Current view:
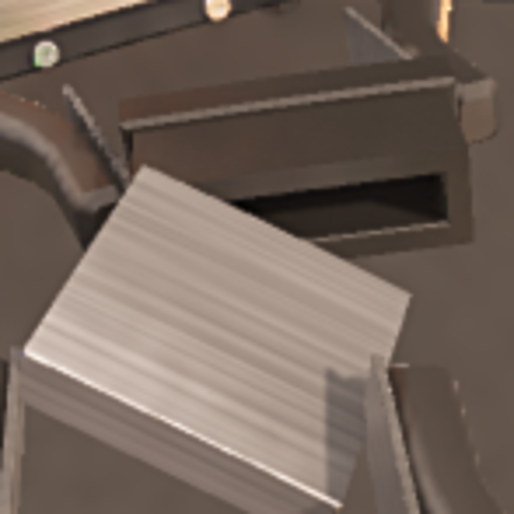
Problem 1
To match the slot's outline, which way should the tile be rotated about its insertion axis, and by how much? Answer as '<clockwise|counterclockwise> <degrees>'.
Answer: counterclockwise 28
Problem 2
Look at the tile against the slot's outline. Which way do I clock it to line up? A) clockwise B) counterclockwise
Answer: B
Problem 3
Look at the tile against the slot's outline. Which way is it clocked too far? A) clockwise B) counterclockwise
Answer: A
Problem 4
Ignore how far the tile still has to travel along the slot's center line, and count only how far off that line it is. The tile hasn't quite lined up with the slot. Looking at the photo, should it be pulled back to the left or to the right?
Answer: It should be pulled back to the right.
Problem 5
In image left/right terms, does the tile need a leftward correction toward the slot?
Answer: No
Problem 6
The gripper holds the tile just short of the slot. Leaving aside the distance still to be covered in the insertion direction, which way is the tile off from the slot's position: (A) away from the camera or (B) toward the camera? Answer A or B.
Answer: B
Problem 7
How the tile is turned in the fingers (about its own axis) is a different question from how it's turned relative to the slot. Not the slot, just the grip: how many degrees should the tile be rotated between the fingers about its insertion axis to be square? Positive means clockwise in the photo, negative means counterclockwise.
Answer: -16°
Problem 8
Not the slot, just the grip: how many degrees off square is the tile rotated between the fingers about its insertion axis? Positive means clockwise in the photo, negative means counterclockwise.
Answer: 16°
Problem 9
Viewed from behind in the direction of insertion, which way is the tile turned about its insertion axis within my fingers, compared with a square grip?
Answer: Clockwise
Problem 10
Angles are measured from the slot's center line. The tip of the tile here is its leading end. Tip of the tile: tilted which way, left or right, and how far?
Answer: 19° to the right
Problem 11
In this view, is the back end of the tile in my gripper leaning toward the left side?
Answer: Yes
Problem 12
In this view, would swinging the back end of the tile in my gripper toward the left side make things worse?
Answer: Yes
